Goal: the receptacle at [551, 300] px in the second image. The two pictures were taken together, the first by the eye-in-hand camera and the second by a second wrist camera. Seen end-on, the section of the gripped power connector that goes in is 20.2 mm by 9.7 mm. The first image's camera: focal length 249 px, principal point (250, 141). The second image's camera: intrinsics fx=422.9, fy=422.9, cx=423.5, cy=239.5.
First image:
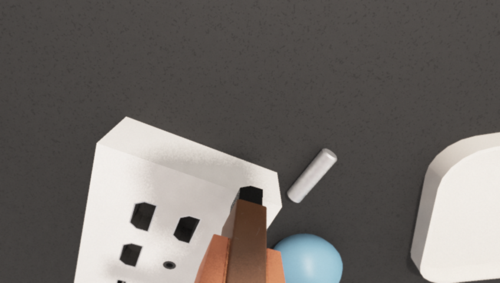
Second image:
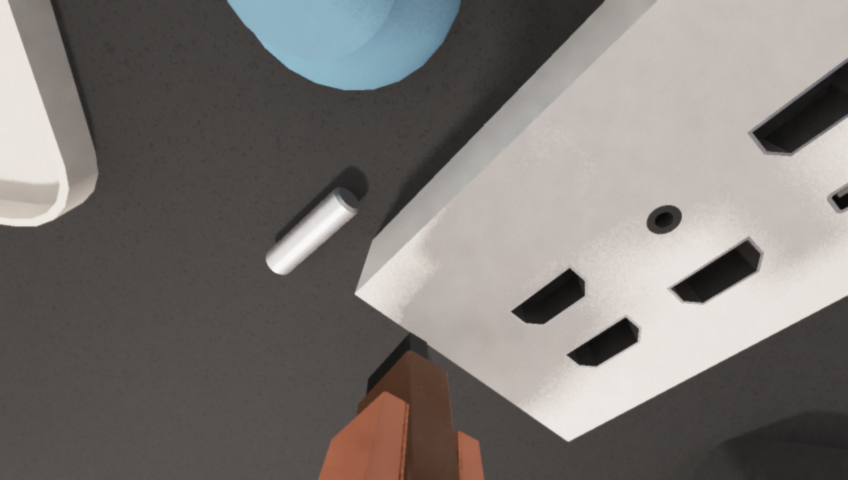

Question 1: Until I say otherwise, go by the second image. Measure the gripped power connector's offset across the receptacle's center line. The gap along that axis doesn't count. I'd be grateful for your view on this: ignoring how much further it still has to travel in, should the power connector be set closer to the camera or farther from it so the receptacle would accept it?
closer

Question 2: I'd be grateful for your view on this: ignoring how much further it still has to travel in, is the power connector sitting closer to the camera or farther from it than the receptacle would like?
farther

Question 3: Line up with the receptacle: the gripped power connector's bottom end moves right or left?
right

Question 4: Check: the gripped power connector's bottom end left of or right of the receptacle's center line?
left

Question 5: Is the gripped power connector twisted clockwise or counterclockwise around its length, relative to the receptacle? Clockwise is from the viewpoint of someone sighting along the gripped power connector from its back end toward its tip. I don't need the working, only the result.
counterclockwise

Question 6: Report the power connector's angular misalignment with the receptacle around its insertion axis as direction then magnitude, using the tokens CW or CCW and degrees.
CCW 4

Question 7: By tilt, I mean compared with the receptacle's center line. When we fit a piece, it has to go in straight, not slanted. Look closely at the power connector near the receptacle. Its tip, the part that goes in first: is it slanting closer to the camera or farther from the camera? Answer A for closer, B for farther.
B

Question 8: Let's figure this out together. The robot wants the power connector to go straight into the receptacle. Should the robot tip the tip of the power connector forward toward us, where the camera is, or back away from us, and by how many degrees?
Forward toward us, 7 degrees.

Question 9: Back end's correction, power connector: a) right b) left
b

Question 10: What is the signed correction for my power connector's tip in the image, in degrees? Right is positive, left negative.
6°
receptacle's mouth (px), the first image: (185, 229)
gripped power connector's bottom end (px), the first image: (245, 199)
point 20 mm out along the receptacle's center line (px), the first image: (175, 262)
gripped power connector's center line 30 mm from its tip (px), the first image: (239, 264)
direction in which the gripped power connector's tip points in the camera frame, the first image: [0.06, -0.61, 0.79]
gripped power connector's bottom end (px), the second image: (402, 363)
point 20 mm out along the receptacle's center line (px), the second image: (567, 355)
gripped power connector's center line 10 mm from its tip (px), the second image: (401, 388)
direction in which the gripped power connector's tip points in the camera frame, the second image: [-0.03, -0.40, 0.91]
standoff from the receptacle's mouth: 8.5 mm
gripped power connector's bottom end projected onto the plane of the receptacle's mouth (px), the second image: (405, 341)
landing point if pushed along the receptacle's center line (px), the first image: (245, 187)

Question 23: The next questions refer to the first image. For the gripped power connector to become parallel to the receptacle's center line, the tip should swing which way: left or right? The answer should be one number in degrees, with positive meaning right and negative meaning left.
-1

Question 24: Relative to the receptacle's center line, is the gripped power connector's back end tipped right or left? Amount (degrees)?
left, 1°
